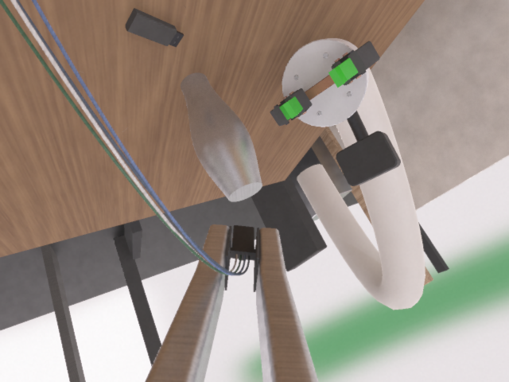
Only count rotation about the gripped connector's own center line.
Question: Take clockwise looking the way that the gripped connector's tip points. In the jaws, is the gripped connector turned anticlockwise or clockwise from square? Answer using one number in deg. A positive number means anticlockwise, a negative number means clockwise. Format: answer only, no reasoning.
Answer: -4

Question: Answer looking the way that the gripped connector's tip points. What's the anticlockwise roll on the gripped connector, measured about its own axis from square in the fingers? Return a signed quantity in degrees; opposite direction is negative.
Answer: -4
